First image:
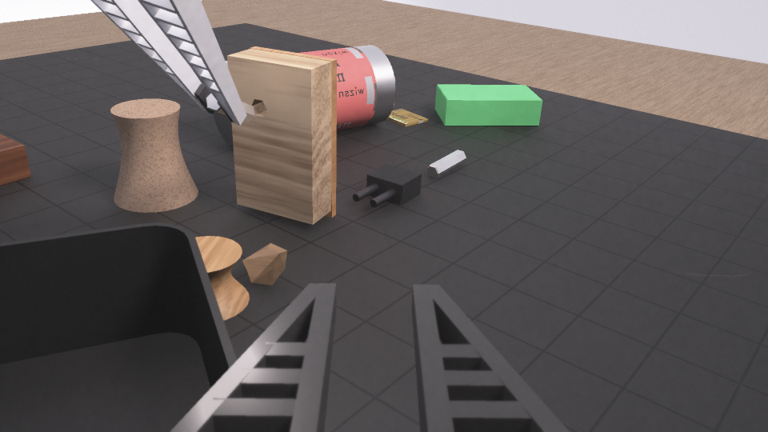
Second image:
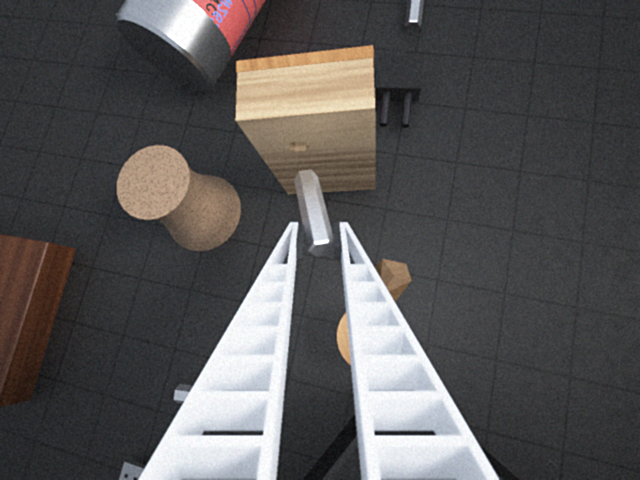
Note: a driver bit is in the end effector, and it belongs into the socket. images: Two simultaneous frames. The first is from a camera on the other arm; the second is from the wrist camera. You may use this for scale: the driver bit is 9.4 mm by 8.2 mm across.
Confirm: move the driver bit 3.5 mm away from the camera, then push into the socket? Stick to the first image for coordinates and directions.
No. Tilt the driver bit's rear end 16° down in the image and 24° away from the camera, pivoting on its tip. Roll it 9° counterclockwise, as seen from its rear end. Then make that move, and push it straight in.
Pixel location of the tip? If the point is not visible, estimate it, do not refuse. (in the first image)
(246, 113)
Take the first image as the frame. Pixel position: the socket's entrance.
(258, 108)
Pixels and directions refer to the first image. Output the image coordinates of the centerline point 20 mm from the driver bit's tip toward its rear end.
(230, 106)
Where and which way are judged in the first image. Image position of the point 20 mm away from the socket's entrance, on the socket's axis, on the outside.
(234, 118)
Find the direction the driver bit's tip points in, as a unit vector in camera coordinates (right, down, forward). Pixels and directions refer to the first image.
[0.17, -0.01, 0.99]
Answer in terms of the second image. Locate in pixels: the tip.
(305, 177)
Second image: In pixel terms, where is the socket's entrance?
(298, 146)
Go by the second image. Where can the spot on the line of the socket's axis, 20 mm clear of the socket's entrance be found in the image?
(298, 193)
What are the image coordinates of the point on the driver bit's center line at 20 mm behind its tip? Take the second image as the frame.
(313, 213)
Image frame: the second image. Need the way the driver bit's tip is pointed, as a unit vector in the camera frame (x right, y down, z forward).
[-0.17, -0.76, 0.63]
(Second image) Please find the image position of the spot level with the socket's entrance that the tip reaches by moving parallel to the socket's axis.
(305, 144)
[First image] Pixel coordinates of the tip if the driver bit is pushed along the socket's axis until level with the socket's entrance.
(263, 105)
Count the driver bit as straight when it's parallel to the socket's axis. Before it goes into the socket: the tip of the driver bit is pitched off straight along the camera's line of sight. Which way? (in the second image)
Away from the lens
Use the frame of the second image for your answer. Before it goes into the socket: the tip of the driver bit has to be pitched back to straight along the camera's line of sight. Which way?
Toward the lens
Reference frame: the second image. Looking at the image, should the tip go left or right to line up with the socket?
Left
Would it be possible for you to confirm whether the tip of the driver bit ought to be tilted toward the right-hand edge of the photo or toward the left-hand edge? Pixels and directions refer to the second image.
It ought to be tilted toward the right-hand edge.
